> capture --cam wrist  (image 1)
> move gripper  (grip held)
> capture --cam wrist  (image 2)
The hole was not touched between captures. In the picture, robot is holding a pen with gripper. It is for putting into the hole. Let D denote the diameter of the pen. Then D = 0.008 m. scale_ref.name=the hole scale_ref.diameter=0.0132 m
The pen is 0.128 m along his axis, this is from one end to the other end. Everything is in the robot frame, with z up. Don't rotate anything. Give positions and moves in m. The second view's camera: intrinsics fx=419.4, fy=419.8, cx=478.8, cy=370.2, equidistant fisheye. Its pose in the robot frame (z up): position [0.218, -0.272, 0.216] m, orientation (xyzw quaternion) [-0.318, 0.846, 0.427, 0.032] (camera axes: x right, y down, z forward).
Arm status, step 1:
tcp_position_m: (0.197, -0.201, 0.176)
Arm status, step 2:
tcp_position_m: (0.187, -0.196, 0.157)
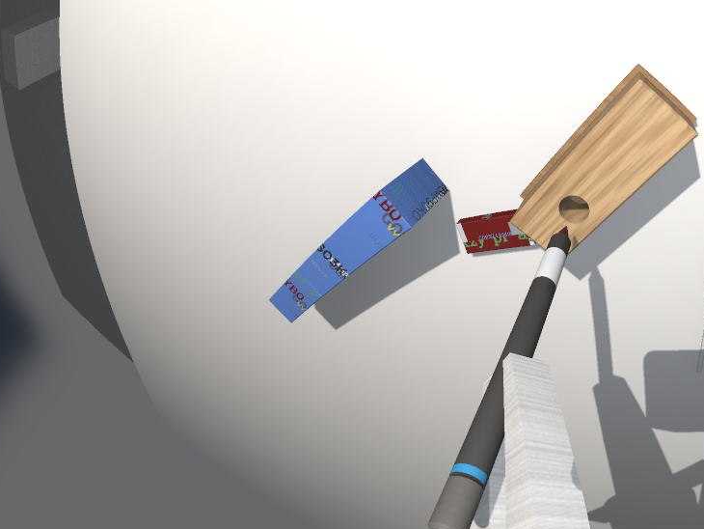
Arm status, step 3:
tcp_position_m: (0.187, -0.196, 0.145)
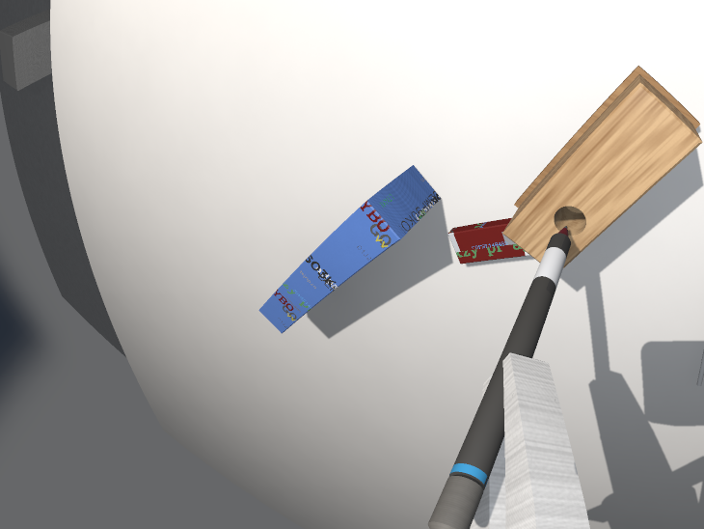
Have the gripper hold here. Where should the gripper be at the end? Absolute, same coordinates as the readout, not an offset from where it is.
(0.187, -0.196, 0.145)
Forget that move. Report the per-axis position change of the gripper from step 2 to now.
(0.000, 0.000, -0.012)
